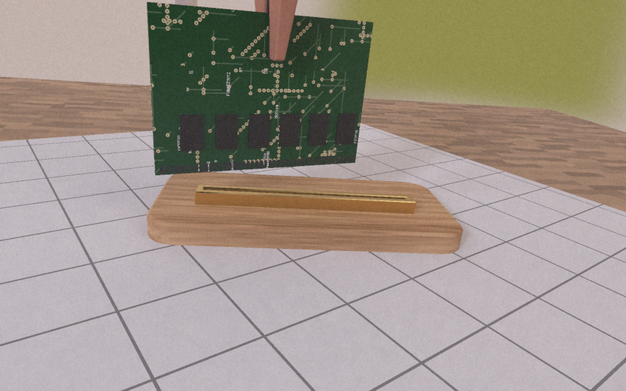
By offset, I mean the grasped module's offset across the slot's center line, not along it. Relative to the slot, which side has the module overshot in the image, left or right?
Left

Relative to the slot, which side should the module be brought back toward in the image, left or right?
Right

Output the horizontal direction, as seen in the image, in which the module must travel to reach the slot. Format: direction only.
right

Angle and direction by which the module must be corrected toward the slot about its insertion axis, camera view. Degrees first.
20° clockwise
